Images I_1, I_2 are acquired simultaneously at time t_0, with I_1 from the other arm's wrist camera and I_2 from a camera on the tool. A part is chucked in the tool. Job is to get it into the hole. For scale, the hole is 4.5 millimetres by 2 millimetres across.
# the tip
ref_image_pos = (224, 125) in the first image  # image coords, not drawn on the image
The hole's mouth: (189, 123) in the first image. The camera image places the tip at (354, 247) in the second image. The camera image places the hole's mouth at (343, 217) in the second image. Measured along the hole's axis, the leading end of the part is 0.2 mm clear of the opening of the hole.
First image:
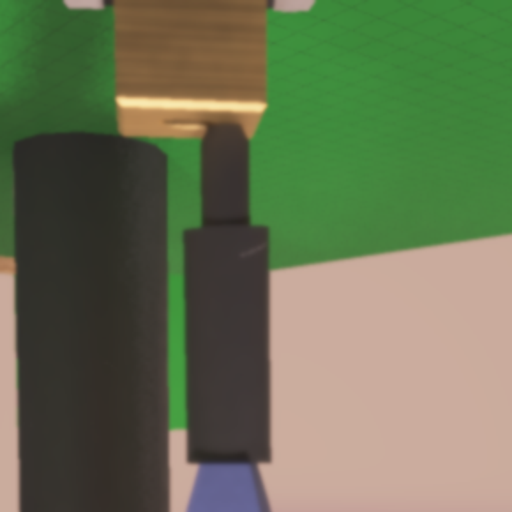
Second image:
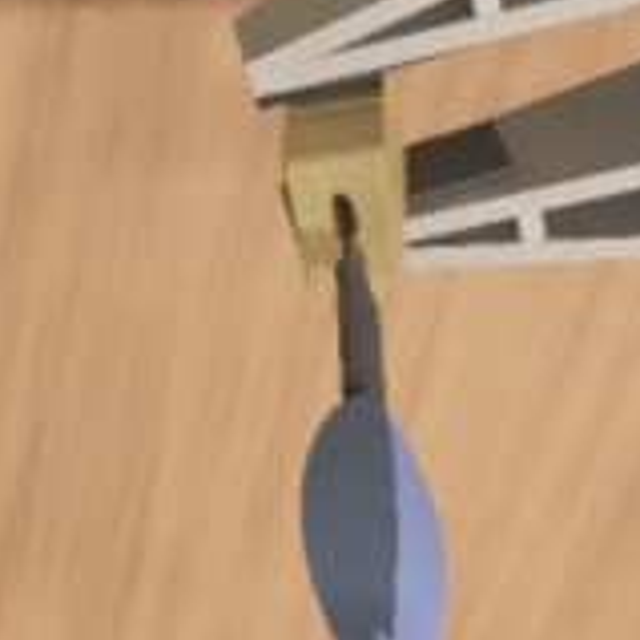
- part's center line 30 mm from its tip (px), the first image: (229, 505)
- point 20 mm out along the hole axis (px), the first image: (191, 379)
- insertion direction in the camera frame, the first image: [0.00, -0.99, -0.11]
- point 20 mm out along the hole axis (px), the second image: (339, 341)
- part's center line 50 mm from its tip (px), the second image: (378, 607)
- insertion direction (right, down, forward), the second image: [0.00, -0.68, 0.73]
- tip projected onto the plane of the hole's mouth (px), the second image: (354, 246)
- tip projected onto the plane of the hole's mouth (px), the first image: (224, 123)
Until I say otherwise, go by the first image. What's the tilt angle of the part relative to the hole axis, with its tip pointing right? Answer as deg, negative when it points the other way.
-0.3
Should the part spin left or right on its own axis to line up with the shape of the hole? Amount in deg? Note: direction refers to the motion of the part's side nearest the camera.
right, 16.8°
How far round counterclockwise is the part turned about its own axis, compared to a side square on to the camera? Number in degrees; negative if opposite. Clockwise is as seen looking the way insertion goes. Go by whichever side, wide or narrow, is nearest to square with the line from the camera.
11.2
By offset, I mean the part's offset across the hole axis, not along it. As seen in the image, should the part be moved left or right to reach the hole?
Left
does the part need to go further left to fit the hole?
yes
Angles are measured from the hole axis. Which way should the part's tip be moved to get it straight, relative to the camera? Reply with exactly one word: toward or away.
toward
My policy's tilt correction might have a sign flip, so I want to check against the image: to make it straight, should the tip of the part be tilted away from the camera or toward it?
The tip should be tilted toward the camera.
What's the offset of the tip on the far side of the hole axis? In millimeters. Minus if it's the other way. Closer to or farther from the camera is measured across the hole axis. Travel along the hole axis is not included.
-0.2
